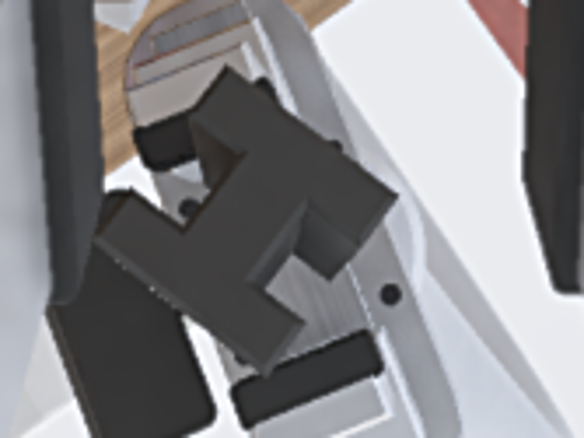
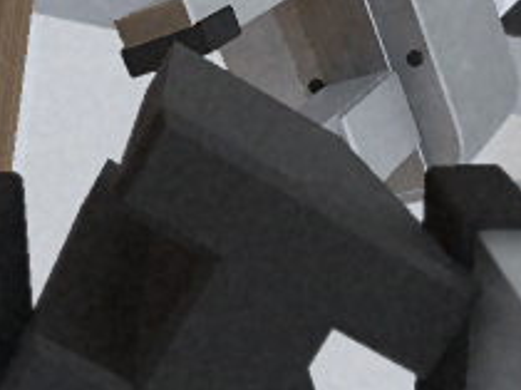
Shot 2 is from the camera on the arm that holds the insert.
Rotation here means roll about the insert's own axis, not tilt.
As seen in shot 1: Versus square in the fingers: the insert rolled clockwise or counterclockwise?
counterclockwise

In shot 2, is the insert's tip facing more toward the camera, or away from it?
away

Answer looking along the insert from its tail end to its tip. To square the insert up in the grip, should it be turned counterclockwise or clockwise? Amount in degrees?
31 degrees counterclockwise

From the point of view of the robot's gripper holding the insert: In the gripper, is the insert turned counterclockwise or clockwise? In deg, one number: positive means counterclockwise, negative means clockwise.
-31

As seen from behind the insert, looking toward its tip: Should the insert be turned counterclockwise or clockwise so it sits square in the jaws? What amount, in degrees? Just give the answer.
31 degrees counterclockwise
